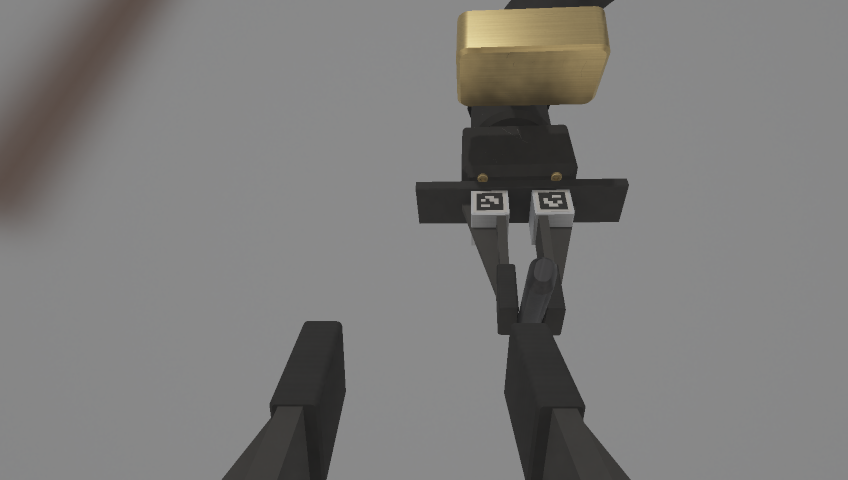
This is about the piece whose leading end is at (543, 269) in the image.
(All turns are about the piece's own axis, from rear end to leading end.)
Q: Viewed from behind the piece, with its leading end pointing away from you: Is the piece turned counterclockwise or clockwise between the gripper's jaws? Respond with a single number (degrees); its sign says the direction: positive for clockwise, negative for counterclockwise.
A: -16

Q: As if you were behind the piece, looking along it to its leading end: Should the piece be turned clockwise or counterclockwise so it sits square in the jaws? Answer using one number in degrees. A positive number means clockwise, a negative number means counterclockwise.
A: +16

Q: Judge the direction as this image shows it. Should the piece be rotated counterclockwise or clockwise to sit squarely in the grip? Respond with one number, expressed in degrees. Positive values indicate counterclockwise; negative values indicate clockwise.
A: +16
